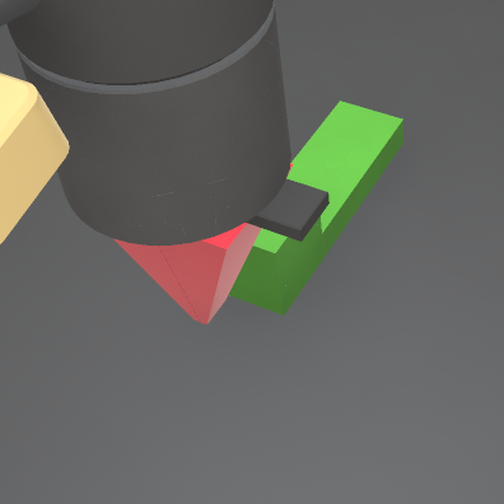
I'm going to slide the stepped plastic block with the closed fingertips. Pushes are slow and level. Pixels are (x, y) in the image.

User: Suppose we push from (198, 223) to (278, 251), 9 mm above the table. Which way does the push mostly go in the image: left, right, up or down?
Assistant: right

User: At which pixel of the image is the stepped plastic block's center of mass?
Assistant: (299, 209)

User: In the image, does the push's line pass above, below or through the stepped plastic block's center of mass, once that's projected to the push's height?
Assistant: Below it

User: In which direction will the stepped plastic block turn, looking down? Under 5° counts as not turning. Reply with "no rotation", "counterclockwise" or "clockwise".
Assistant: counterclockwise
